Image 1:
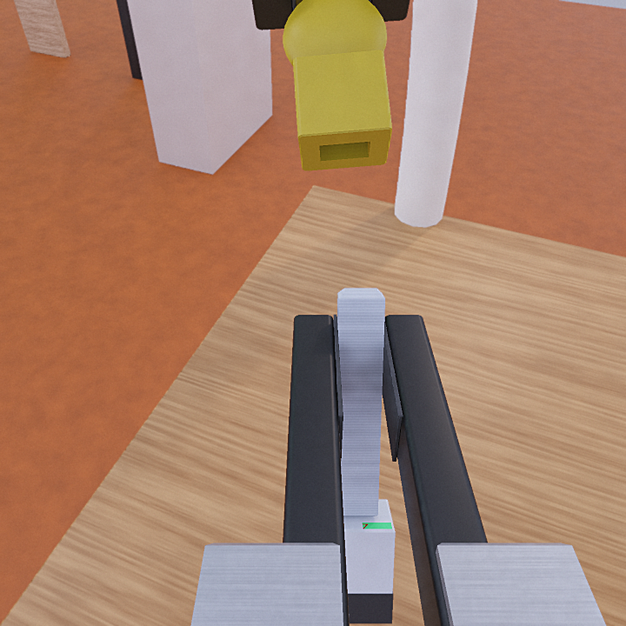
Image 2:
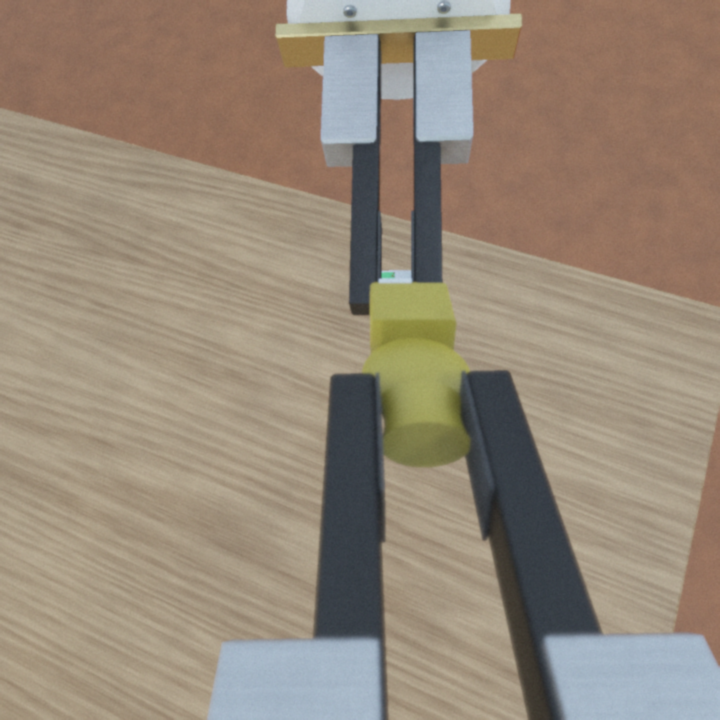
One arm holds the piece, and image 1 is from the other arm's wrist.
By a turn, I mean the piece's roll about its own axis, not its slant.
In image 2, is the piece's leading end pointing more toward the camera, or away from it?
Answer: away
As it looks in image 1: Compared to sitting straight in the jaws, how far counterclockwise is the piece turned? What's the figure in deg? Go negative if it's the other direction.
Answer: 2
